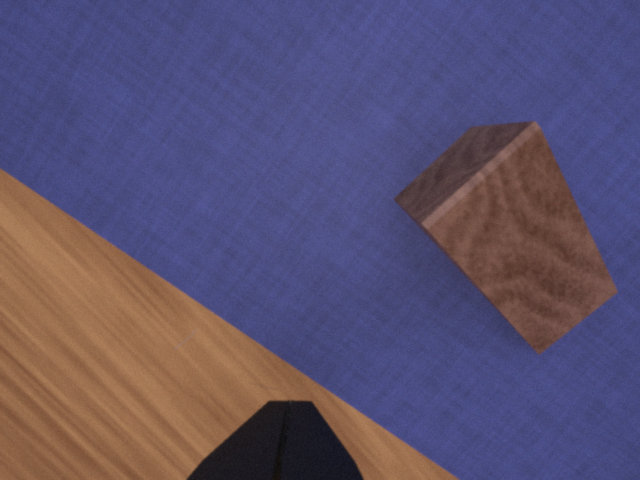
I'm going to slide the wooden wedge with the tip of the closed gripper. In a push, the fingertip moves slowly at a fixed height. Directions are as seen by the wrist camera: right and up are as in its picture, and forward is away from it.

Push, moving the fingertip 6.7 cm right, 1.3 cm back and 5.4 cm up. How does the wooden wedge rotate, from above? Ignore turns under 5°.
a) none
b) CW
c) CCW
c

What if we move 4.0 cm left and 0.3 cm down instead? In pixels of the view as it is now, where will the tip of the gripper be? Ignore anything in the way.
[167, 419]
